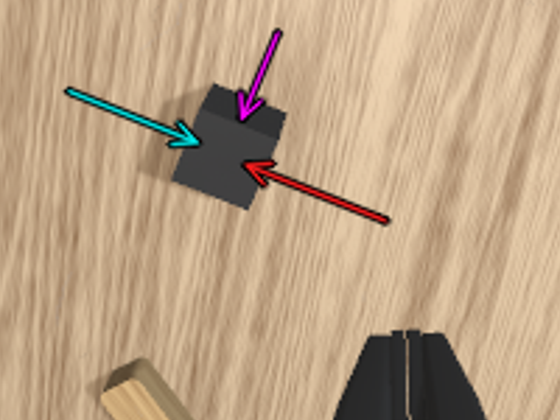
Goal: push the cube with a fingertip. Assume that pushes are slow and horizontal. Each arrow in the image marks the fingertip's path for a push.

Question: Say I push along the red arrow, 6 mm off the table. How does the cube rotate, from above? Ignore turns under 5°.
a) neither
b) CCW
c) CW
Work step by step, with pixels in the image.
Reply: The push goes from [385, 220] to [247, 165].
In the image, it goes mostly left.
The center of mass is at [230, 145]. Projected to the push's height, it's at [234, 136].
The push's line passes below the center of mass.
Pushing left, below the center of mass, turns it clockwise.
Answer: c
